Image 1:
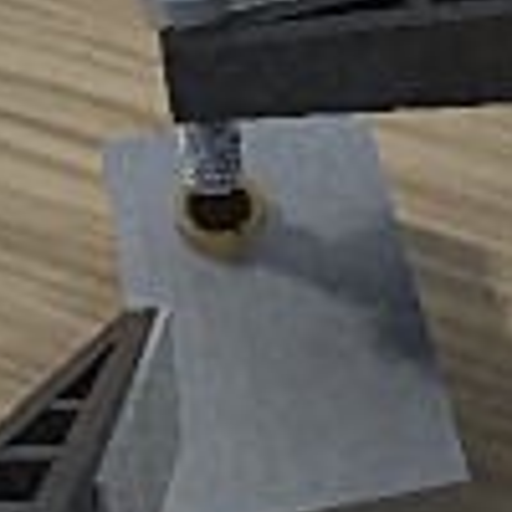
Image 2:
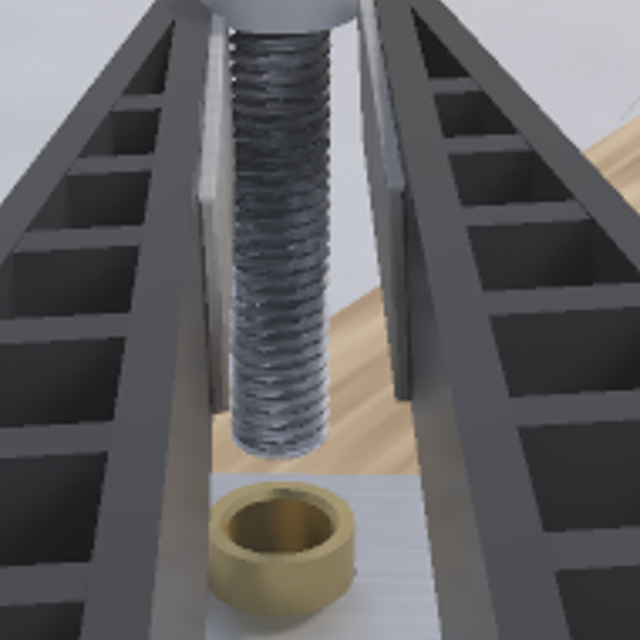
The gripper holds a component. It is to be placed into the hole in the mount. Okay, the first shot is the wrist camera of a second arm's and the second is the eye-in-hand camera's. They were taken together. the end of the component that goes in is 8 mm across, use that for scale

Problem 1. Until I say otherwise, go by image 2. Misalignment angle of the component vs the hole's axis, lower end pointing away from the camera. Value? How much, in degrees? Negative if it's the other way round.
0
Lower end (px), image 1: [214, 172]
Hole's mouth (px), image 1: [219, 204]
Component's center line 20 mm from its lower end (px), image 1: [201, 77]
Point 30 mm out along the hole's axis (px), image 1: [201, 64]
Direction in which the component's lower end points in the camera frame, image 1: [-0.04, 0.59, 0.81]
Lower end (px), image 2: [279, 436]
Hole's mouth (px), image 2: [279, 520]
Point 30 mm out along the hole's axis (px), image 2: [278, 171]
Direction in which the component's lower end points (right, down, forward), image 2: [-0.01, 0.98, 0.21]
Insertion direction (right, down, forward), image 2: [-0.01, 0.98, 0.22]
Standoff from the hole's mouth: 7 mm
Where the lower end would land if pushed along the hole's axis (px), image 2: [279, 520]
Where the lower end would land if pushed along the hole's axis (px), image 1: [218, 204]
